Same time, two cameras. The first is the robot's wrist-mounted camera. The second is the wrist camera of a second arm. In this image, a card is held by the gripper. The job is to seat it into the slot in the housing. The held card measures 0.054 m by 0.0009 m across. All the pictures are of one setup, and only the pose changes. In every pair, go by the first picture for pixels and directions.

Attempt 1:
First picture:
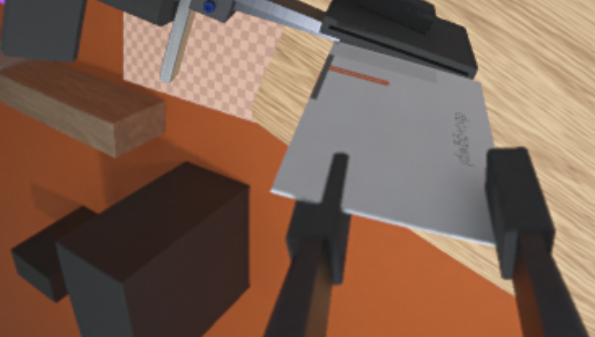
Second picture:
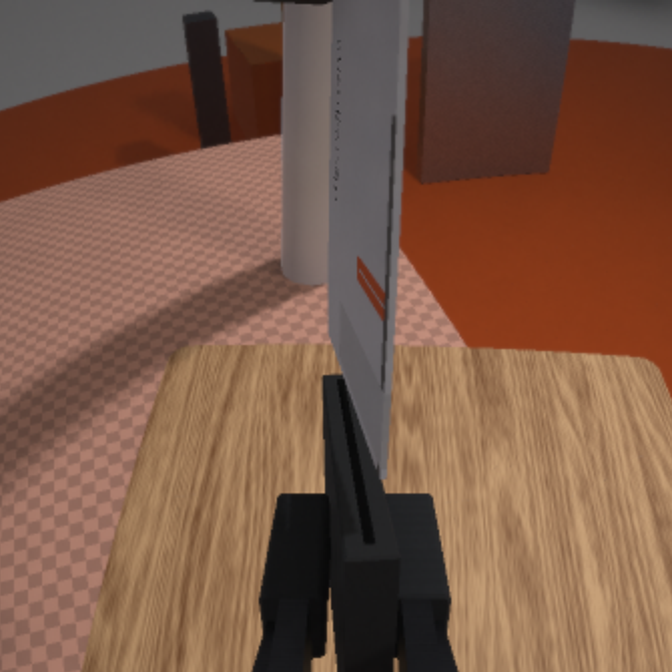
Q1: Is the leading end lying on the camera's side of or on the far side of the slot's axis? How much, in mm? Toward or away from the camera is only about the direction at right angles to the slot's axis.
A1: Far side, 1.2 mm

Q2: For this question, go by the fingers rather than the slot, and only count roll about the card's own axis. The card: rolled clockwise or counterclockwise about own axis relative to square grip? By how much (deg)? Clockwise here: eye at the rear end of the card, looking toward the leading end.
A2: Clockwise, 18.4°

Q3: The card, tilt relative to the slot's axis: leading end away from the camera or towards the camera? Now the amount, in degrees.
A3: Towards, 0.5°

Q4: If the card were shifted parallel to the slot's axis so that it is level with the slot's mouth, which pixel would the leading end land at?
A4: [408, 53]

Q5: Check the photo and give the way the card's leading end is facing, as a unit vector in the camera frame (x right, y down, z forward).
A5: [0.00, -0.50, 0.87]

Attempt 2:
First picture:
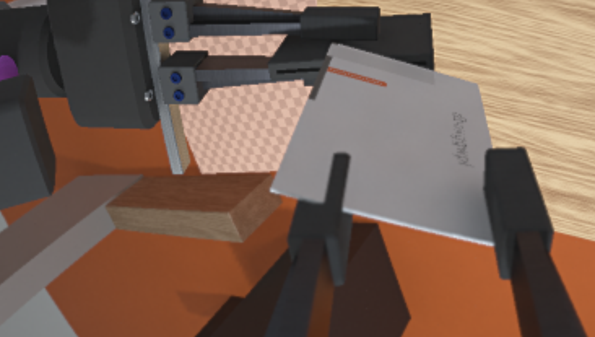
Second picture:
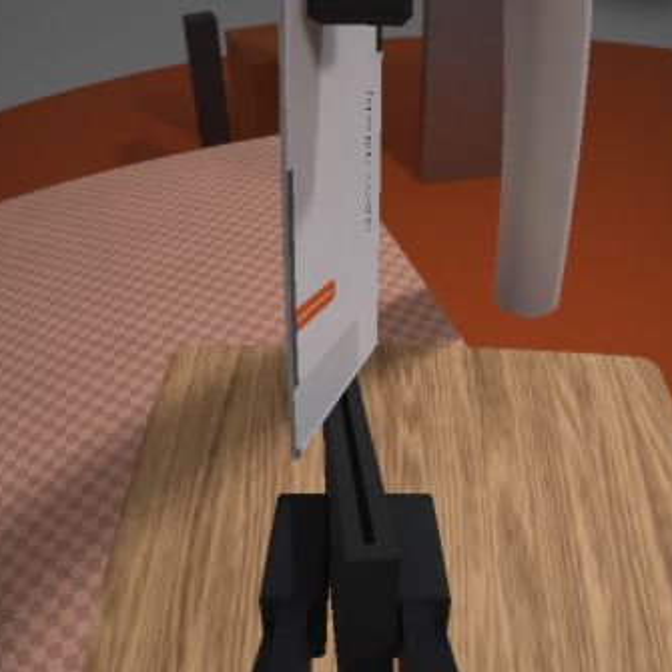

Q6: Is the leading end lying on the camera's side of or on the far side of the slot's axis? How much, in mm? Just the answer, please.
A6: Camera's side, 5.2 mm

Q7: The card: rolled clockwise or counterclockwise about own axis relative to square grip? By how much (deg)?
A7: Clockwise, 18.7°

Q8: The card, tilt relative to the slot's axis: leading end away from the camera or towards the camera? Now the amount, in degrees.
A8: Towards, 0.4°

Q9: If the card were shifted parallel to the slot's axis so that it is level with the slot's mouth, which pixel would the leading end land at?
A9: [405, 63]

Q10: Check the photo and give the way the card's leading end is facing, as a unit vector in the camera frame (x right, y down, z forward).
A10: [-0.01, -0.49, 0.87]
